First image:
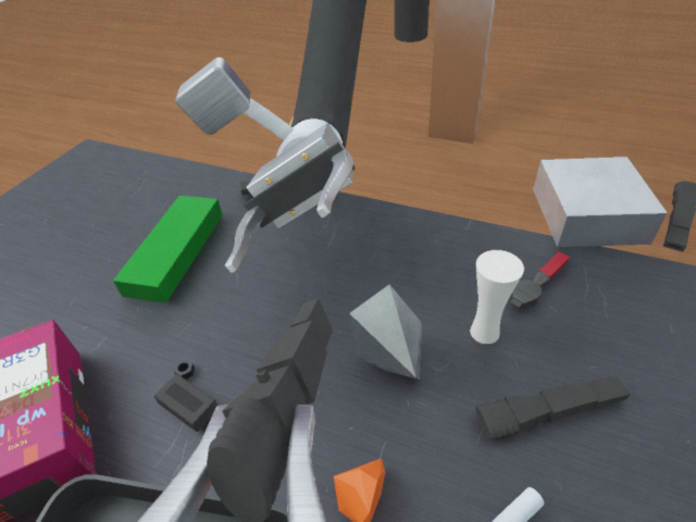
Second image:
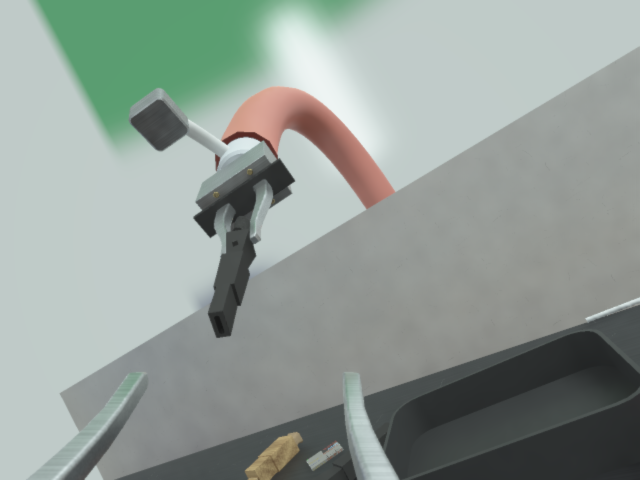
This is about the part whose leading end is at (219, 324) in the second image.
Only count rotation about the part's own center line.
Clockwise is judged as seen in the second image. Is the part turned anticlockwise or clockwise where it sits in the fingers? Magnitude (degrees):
Clockwise, 23.0°
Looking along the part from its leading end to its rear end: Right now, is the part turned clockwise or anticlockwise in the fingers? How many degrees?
Clockwise, 23.0°
